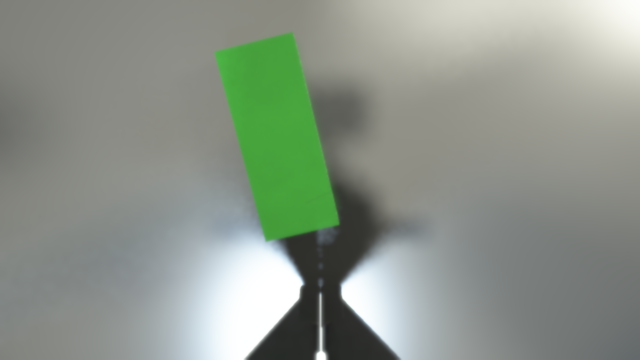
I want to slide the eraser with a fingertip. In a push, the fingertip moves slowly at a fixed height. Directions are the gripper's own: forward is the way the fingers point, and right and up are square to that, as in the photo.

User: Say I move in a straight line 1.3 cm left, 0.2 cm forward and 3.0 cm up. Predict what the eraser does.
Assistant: It slides, and turns clockwise by about 10° (seen from above).

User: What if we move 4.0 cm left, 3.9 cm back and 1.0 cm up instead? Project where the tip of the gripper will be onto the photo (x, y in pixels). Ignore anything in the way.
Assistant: (141, 344)

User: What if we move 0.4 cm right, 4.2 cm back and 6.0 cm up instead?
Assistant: (338, 113)
